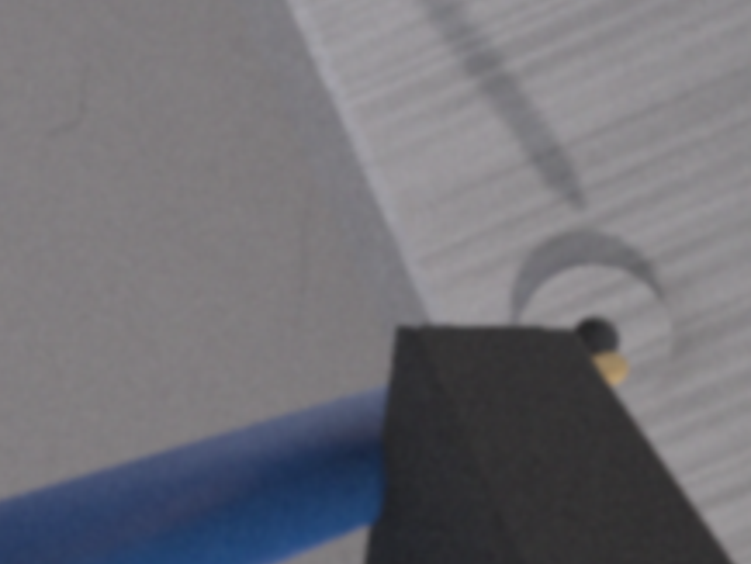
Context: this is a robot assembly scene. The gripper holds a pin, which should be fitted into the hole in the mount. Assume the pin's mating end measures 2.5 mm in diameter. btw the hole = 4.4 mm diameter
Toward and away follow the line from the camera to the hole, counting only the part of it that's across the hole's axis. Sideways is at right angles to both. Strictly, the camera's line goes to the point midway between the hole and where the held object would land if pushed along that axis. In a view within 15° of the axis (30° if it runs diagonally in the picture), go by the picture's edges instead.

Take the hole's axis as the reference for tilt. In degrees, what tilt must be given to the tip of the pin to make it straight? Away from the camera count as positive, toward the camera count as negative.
-32°

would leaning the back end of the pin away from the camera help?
yes

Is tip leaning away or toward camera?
away
